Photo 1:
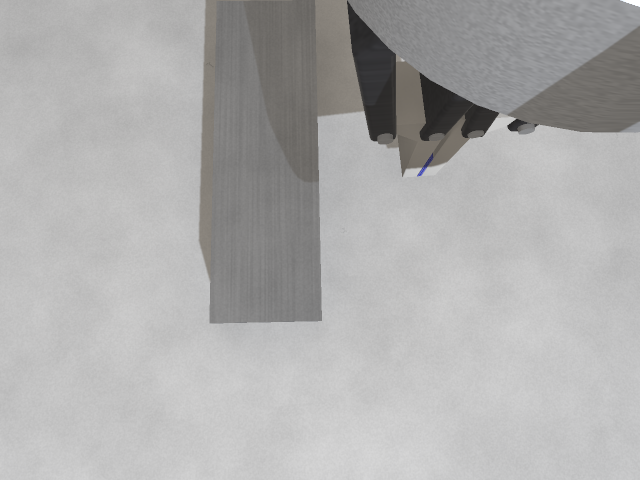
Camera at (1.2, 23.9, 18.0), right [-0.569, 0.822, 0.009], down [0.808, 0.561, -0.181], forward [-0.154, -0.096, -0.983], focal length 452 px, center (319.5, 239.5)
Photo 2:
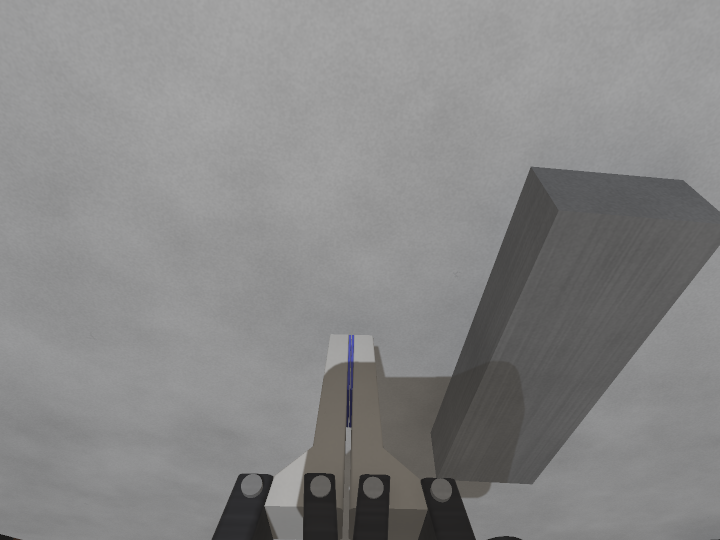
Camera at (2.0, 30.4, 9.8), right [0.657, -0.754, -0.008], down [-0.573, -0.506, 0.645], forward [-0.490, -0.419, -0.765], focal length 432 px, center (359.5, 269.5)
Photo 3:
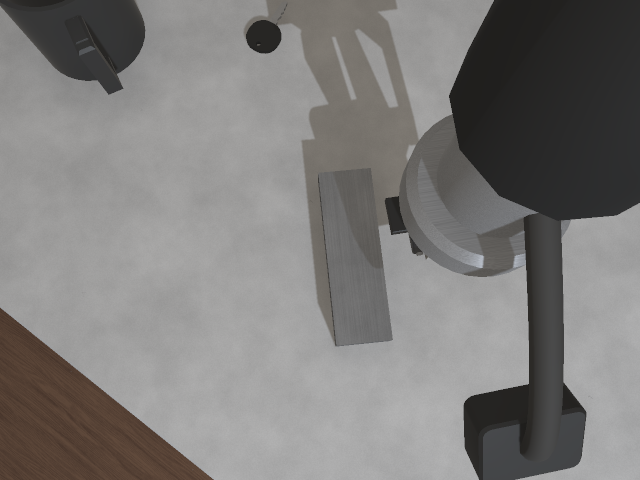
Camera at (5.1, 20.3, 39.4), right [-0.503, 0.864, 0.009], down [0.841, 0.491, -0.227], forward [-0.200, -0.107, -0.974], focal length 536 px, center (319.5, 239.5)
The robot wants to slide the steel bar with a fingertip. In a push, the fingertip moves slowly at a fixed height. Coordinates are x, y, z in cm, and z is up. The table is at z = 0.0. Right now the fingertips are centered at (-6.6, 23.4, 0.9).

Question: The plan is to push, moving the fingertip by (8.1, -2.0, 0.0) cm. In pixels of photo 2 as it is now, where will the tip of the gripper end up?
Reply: (621, 234)

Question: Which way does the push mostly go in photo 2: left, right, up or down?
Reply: right

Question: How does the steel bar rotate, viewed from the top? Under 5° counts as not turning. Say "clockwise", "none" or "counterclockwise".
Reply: clockwise

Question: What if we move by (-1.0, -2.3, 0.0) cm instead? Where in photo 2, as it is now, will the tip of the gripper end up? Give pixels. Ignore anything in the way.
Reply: (383, 396)

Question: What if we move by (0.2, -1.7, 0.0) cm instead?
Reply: (394, 373)
